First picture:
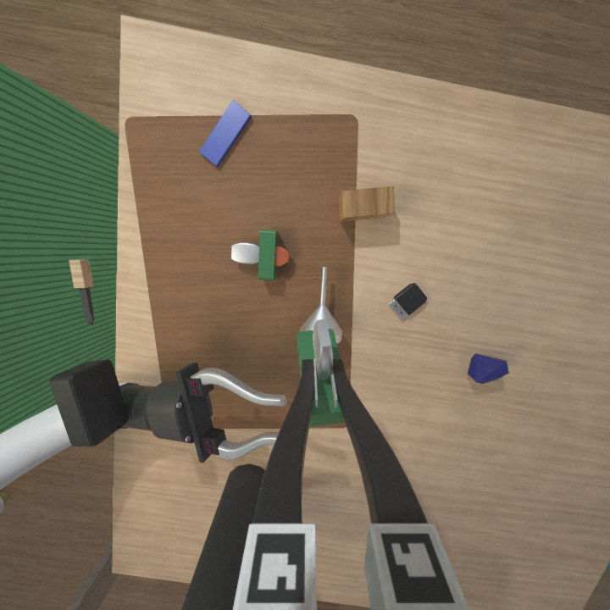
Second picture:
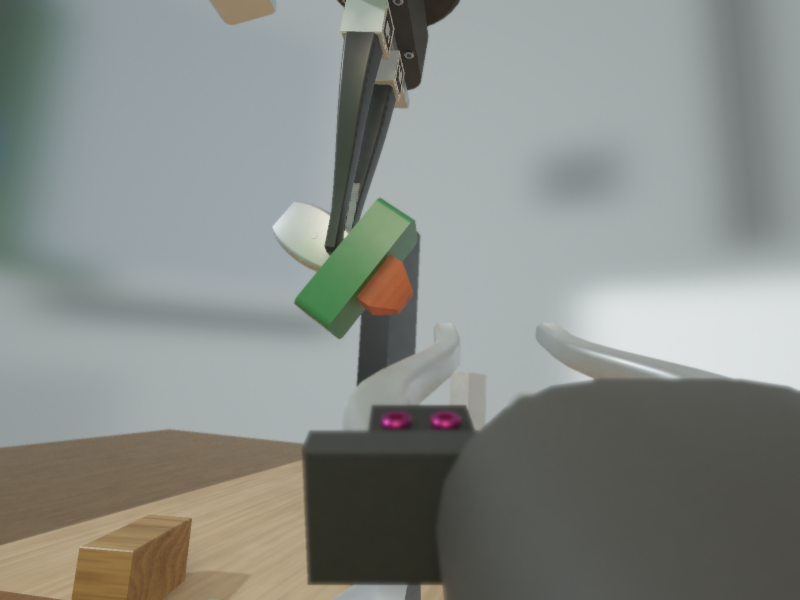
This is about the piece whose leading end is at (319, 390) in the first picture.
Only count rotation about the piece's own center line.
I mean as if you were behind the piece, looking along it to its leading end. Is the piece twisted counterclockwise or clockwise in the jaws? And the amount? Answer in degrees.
Counterclockwise, 6.9°

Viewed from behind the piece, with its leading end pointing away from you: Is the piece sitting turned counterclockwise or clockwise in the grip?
Counterclockwise

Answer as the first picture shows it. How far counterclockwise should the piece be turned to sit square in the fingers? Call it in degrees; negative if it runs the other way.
-6.9
